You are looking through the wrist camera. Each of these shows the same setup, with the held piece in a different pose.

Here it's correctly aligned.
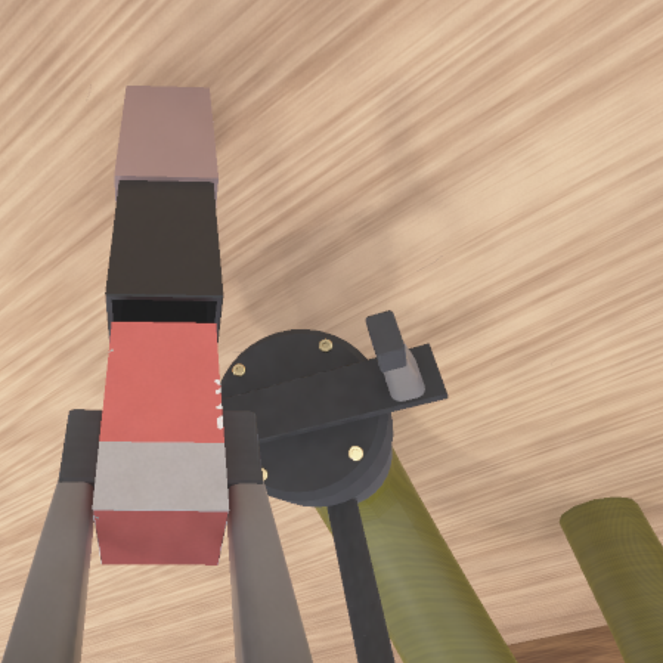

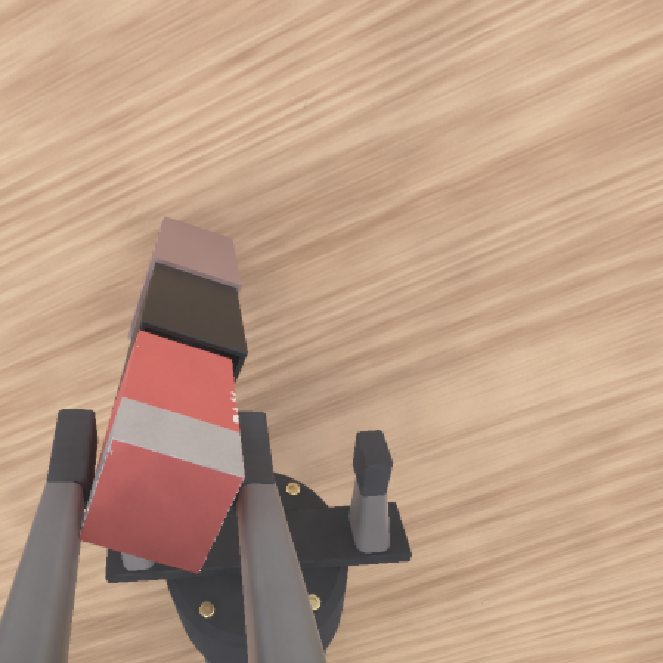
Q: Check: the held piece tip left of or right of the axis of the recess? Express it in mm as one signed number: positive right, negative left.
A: -1.8
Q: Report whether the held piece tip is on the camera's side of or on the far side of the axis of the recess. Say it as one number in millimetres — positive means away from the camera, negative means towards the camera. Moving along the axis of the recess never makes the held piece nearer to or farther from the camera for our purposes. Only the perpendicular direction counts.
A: -0.9
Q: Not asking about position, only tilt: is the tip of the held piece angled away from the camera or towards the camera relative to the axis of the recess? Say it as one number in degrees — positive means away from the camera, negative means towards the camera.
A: 0
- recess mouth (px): (177, 384)
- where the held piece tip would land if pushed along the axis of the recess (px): (171, 380)
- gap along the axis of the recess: 2.5 mm
